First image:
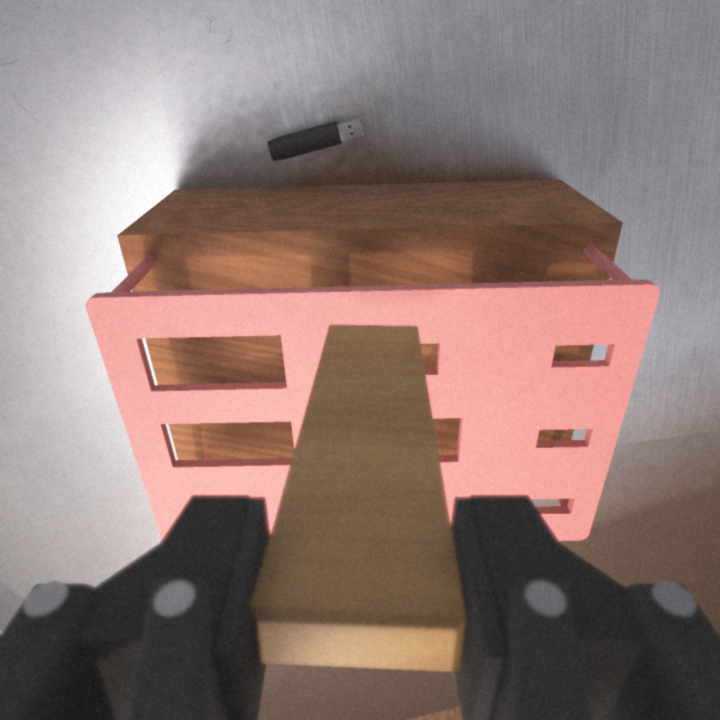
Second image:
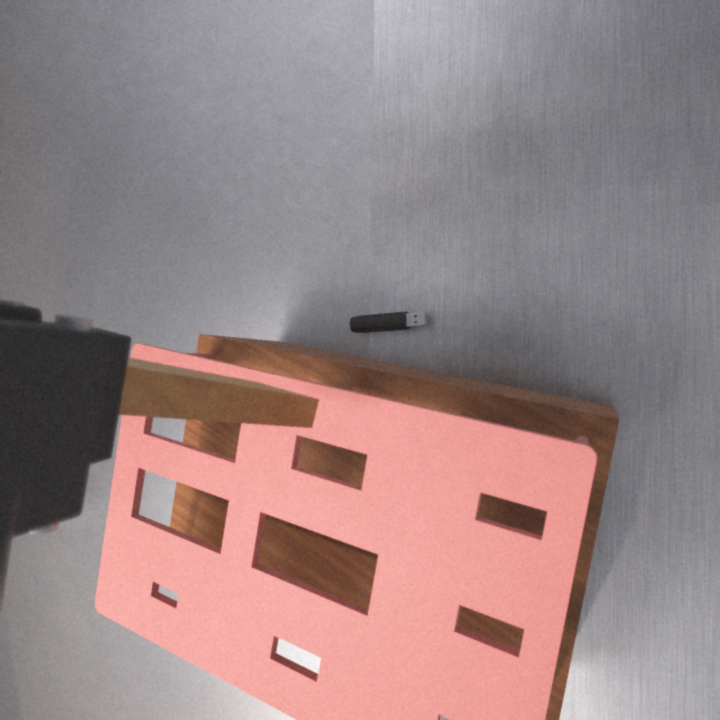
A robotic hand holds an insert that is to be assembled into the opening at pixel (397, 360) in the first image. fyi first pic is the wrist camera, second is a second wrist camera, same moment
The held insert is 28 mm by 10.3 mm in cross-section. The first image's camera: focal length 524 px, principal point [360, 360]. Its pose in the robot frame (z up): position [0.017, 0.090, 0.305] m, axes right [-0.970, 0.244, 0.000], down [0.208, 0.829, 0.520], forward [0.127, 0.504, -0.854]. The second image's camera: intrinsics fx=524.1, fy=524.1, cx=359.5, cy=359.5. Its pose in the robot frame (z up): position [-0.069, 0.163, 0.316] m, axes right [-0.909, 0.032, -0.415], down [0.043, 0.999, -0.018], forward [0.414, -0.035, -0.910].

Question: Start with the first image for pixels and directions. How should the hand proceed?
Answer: Tilt the insert's tail end 8° away from the camera, pivoting on its tip. Shift the insert 7.8 mm right and 23.1 mm away from the camera. Then slide it straight in.
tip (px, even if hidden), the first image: [373, 338]
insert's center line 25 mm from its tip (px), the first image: [371, 371]
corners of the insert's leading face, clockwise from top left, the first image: [333, 326], [413, 328], [412, 350], [334, 349]
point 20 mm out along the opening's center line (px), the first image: [400, 389]
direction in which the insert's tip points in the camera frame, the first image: [0.04, -0.41, 0.91]
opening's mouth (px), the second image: [327, 462]
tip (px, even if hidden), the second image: [284, 404]
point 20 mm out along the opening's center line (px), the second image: [301, 470]
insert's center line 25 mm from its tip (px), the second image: [240, 398]
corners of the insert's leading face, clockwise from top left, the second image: [259, 385], [317, 402], [311, 424], [254, 406]
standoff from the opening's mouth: 23.1 mm
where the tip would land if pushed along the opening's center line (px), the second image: [316, 400]
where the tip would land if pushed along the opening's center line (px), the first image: [371, 307]
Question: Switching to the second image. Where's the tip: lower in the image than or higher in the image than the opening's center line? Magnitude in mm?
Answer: 24.4 mm higher
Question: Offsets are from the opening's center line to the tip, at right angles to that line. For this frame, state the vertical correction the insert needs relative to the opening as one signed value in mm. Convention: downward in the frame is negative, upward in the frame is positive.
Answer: -24.4 mm
